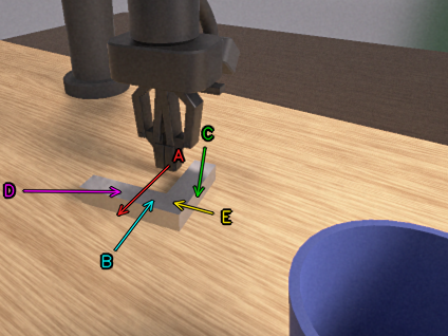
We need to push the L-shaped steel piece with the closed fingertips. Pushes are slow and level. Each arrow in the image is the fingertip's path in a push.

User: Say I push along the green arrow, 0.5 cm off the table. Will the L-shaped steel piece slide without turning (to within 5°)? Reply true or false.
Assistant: false
